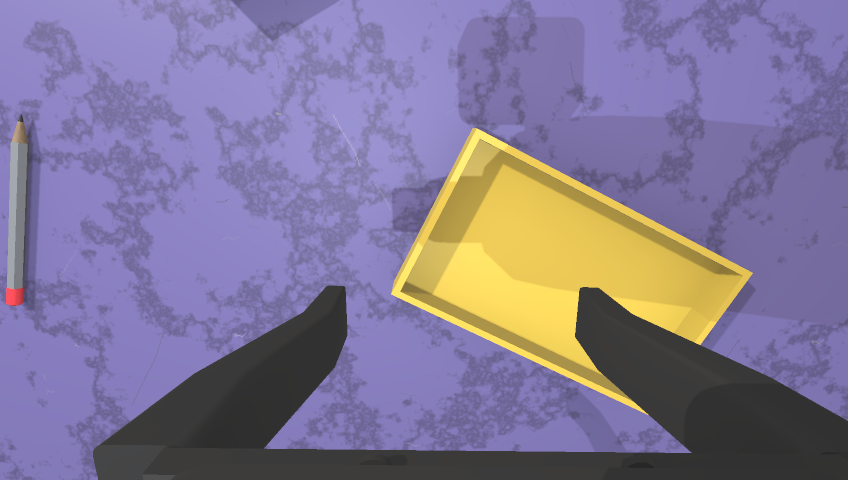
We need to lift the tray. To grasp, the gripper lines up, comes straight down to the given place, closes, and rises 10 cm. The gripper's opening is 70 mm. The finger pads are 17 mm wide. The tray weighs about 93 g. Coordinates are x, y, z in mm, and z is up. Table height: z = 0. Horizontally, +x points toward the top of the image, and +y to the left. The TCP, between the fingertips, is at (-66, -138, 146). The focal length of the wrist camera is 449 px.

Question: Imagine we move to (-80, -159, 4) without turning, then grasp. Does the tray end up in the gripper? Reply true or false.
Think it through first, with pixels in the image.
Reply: Open fingertips: (423, 239) and (537, 239)
Their height above the table: 4 mm
Way in: a finger hits the tray at (412, 259).
Answer: false

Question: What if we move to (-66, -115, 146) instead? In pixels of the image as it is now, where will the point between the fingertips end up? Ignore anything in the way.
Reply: (387, 312)

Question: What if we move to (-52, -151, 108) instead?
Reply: (492, 236)
